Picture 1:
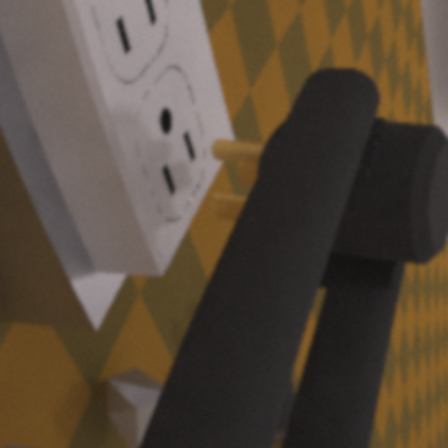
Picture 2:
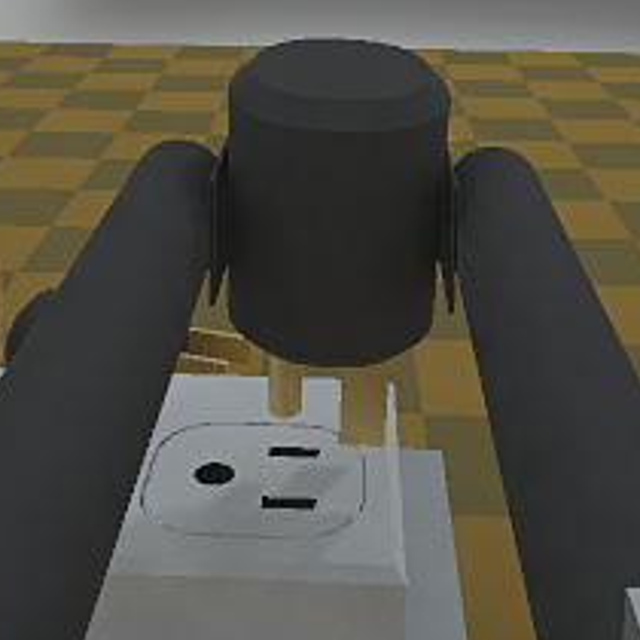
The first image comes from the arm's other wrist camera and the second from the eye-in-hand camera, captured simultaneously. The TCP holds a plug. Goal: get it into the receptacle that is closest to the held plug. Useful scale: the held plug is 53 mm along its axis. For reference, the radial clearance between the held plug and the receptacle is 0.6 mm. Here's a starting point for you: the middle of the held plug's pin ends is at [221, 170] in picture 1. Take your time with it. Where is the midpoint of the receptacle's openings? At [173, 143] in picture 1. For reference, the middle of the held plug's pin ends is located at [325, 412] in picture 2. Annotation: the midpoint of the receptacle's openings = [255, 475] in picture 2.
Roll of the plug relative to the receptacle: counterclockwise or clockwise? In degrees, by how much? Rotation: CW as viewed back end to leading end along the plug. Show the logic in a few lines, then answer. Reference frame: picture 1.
Across its leading end, its midline runs from [213, 140] to [229, 199]
Matched to the receptacle, that would run from [213, 140] to [229, 199]
So it's rolled about 0°
So: 0°

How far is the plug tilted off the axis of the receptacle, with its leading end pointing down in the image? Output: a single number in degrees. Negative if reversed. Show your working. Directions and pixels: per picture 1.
Leading end at [221, 170]
50 mm back along its center line: [431, 195]
If it were straight, that would be at [437, 169]
The difference has a component of 25.6 px down in the image
At about 4.78 px/mm, that's 25.6 / 4.78 = 5.4 mm
Its back end leans asin(5.4 / 50) = 6° that way, so its leading end points up in the image
So: -6

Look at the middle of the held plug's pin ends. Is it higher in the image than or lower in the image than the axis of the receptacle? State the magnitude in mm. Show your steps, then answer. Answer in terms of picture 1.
Leading end at [221, 170], receptacle at [173, 143]
Gap along the axis ≈ 8.2 mm
Pushed straight in, it lands at [190, 170]
Its miss has a component of 27.2 px down in the image
Scale that way ≈ 4.49 px/mm
Offset = 27.2 / 4.49 = 6.1 mm
So: 6.1 mm lower

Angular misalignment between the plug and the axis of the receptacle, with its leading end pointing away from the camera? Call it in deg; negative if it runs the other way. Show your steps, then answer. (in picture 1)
If it were straight, the plug would be seen about 65° from end-on
It's seen about 60° from end-on
Its back end leans 65 - 60 = 5° towards the camera, so its leading end points away from the camera
So: 5

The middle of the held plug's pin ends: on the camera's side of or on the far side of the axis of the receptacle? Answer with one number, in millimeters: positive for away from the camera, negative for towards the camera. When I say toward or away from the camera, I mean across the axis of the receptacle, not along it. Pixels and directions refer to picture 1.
8.3

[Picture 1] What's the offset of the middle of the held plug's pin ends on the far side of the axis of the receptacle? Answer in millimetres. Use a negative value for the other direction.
8.3
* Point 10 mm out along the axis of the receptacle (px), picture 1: [213, 143]
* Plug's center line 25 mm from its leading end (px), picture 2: [332, 258]
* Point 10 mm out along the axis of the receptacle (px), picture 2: [255, 410]
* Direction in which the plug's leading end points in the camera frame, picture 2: [-0.03, 0.94, 0.33]
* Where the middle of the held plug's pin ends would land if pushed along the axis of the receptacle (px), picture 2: [324, 464]
